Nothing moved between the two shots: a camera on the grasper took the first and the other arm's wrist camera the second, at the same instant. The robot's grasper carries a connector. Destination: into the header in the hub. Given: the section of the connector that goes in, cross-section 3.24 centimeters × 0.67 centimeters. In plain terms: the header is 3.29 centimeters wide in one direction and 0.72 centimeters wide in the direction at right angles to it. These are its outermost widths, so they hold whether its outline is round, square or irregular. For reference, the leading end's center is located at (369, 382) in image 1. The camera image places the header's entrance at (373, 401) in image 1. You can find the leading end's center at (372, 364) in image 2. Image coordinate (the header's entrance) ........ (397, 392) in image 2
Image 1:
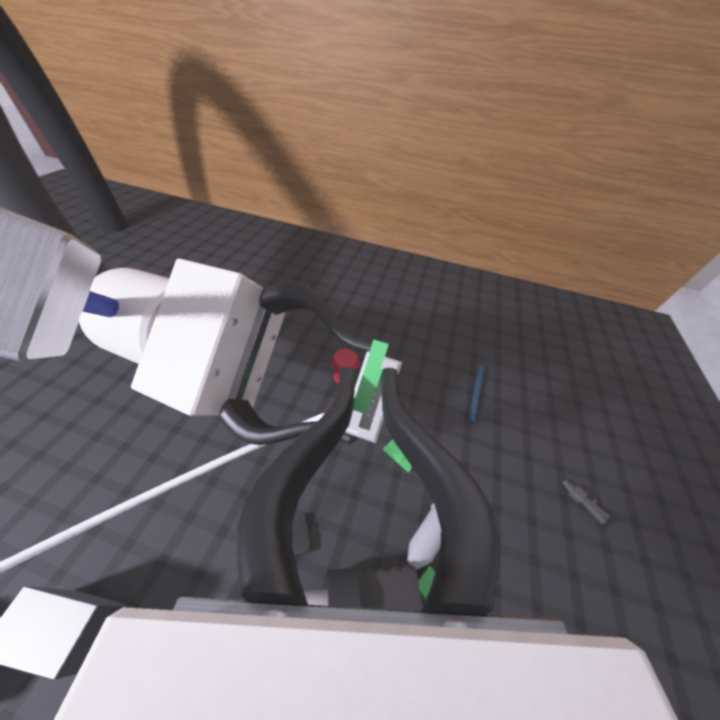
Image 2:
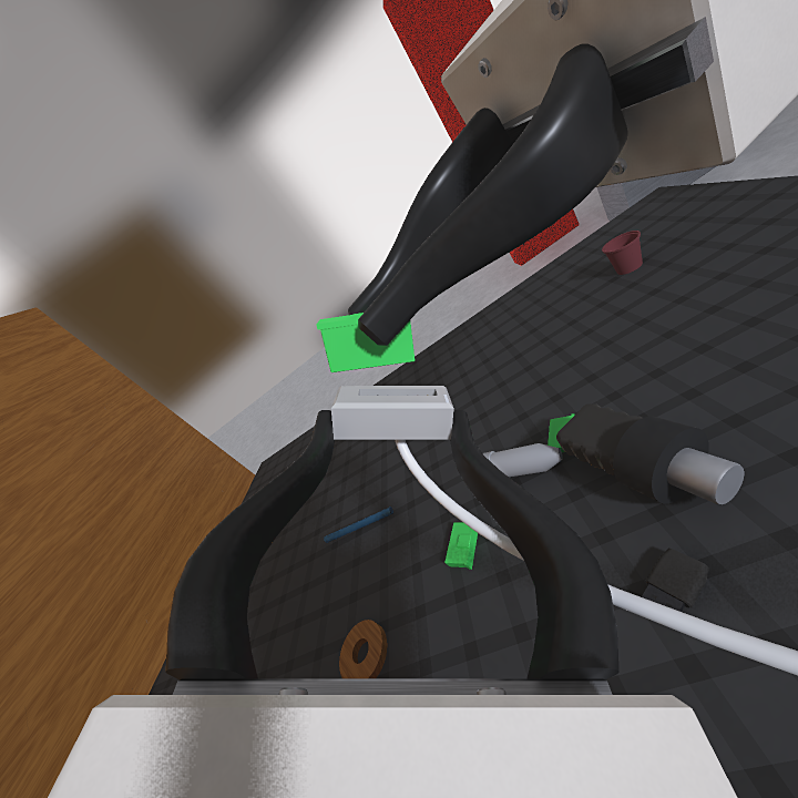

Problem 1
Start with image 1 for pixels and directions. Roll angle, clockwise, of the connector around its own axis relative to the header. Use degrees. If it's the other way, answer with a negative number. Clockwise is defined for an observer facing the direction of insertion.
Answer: -1
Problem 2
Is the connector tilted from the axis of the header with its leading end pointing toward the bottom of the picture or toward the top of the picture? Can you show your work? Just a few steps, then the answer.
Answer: Leading end at (369, 382)
10 mm back along its center line: (369, 379)
If it were straight, that would be at (369, 382)
The difference has a component of 2.9 px toward the top of the picture
At about 2.06 px/mm, that's 2.9 / 2.06 = 1.4 mm
Its back end leans asin(1.4 / 10) = 8° that way, so its leading end points toward the bottom of the picture
Answer: Down
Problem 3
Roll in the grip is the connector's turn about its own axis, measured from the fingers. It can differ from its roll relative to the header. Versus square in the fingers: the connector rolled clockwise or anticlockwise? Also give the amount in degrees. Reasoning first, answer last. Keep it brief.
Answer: Across its leading end, its midline runs from (363, 380) to (375, 384)
Square in the fingers, that would run from (362, 381) to (375, 382)
So it's rolled about 17° clockwise
Answer: Clockwise, 17°
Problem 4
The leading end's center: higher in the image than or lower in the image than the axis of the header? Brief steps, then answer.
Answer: Leading end at (369, 382), header at (373, 401)
Gap along the axis ≈ 14.2 mm
Pushed straight in, it lands at (369, 381)
Its miss has a component of 19.4 px toward the top of the picture
Scale that way ≈ 1.77 px/mm
Offset = 19.4 / 1.77 = 11.0 mm
Answer: Higher
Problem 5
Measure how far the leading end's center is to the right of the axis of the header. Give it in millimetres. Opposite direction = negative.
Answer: -2.1
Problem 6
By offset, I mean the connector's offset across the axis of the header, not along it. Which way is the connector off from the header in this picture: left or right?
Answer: left
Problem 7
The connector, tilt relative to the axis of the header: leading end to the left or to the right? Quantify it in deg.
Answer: Left, 1°
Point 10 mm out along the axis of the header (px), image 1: (373, 402)
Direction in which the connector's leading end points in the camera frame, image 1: [0.03, 0.19, 0.98]
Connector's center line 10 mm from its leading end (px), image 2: (368, 339)
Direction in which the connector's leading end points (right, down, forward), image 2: [0.14, 0.87, 0.46]
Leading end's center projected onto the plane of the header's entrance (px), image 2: (373, 397)
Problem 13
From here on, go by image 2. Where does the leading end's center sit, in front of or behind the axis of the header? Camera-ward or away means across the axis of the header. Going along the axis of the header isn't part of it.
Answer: In front
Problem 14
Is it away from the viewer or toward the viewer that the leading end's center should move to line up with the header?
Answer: Away
